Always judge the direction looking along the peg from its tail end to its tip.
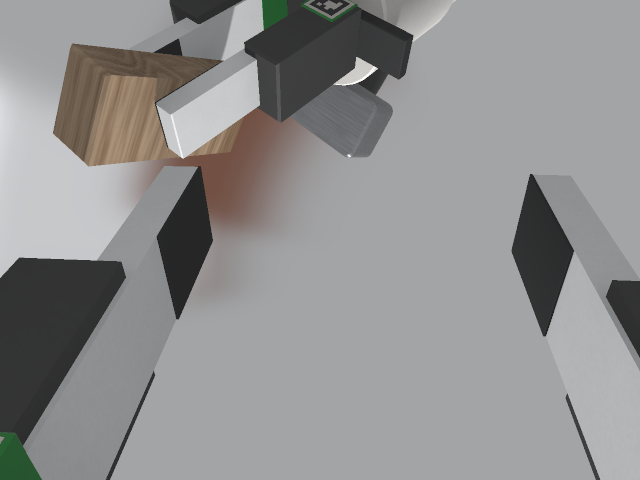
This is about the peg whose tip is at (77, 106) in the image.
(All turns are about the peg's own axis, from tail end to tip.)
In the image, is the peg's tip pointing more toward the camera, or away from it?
Toward
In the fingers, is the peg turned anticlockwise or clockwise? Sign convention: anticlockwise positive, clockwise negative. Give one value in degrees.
3
